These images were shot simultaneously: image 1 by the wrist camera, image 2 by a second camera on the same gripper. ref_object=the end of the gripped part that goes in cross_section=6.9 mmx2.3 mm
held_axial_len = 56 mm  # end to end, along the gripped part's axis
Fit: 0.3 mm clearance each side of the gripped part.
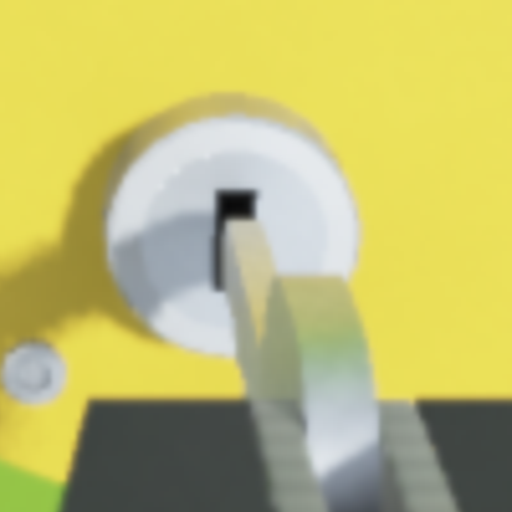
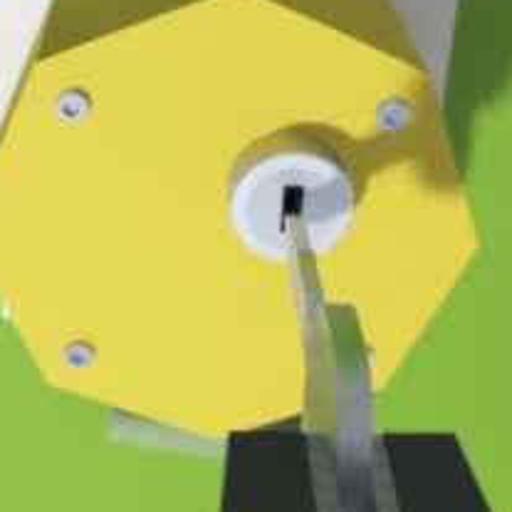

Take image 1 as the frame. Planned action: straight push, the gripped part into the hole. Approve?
Yes. It's lined up and straight, so slide it straight in.
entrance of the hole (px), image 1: (234,240)
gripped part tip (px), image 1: (239,255)
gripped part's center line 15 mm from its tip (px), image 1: (259,330)
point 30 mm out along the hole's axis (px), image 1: (277,399)
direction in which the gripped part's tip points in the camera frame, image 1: [0.00, -0.43, 0.90]
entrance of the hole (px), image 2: (291,209)
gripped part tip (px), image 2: (294,221)
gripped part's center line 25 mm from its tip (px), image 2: (314,324)
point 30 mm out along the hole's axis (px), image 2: (315,332)
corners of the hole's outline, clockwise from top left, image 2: (283,184), (304,185), (300,233), (279,232)
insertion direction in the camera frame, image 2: [-0.03, -0.64, 0.77]
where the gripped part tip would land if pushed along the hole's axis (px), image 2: (291,209)
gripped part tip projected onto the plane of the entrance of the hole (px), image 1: (234,240)

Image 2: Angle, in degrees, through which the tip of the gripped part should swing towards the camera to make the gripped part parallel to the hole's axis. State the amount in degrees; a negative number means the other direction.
+0.1
